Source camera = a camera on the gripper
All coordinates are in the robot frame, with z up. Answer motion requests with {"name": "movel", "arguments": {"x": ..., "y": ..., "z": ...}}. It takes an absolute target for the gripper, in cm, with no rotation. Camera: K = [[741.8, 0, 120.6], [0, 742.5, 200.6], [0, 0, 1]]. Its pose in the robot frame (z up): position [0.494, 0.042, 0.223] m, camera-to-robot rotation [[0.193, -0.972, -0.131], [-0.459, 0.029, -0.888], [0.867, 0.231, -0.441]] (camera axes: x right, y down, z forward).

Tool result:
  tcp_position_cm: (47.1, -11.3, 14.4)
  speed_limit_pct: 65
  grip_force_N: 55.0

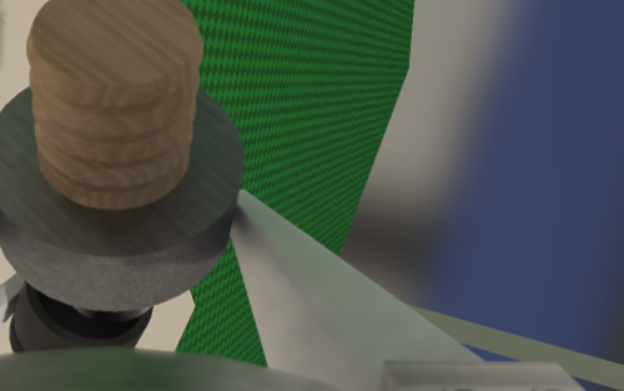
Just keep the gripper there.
{"name": "movel", "arguments": {"x": 47.1, "y": -11.3, "z": 14.4}}
